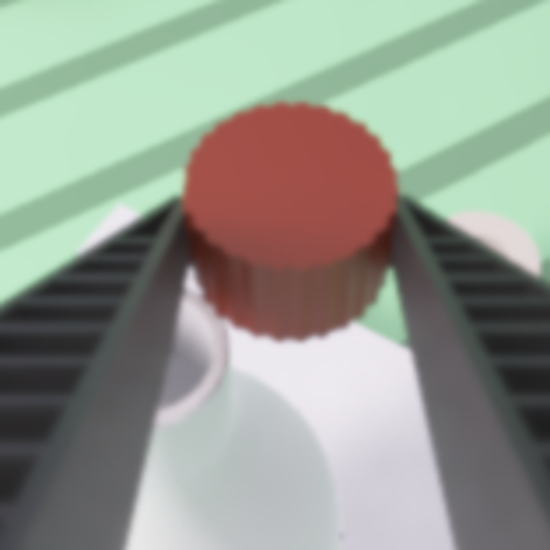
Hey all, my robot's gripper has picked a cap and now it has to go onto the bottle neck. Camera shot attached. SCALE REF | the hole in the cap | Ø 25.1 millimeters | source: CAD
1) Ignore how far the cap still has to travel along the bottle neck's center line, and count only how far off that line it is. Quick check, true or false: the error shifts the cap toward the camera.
False
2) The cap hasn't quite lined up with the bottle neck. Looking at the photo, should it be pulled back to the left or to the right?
It should be pulled back to the left.
